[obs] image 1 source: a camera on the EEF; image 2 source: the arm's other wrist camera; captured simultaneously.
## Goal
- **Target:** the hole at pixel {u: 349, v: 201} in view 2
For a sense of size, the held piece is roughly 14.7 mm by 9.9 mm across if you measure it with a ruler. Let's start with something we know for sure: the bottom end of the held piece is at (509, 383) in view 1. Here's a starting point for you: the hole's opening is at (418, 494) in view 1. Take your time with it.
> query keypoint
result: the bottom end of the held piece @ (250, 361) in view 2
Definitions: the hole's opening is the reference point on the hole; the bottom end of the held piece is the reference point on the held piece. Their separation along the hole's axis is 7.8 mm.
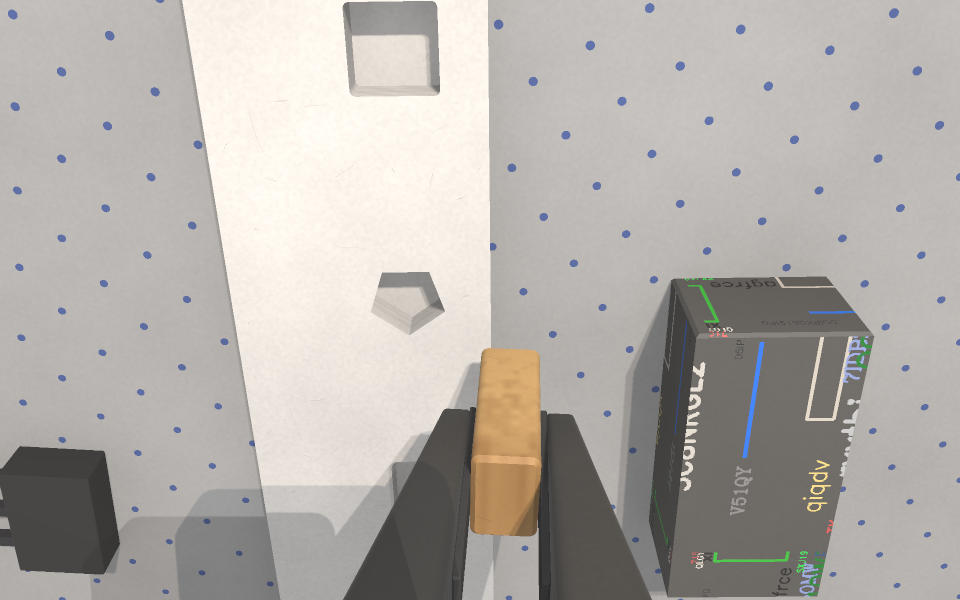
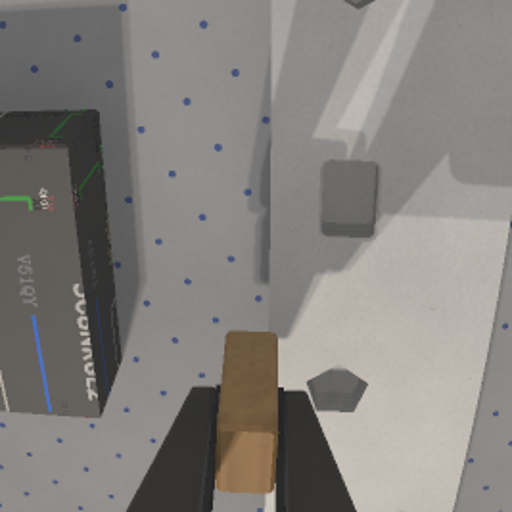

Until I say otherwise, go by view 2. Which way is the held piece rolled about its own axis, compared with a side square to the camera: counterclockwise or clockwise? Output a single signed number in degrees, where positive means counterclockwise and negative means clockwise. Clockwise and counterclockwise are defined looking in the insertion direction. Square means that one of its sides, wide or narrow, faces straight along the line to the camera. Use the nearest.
0.0

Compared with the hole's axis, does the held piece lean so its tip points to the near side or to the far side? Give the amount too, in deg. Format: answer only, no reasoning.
far side, 1.1°

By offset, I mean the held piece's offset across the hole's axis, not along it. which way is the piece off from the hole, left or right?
left

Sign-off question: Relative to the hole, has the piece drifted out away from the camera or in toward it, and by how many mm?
Out away from the camera, 30.8 mm

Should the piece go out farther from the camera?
No

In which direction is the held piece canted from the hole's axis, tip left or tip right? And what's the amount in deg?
left, 2.7°

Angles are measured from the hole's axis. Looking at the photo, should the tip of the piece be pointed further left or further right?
It should be pointed further right.
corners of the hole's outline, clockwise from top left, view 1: (390, 464), (443, 463), (445, 523), (395, 523)
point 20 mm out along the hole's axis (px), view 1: (411, 568)
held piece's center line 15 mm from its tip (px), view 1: (507, 436)
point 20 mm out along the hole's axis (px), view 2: (355, 250)
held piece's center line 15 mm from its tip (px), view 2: (248, 408)
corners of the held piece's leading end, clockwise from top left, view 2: (229, 331), (273, 333), (270, 390), (228, 388)
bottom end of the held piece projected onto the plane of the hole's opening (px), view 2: (253, 339)
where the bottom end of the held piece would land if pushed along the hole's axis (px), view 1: (508, 359)

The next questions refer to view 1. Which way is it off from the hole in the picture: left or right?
Right
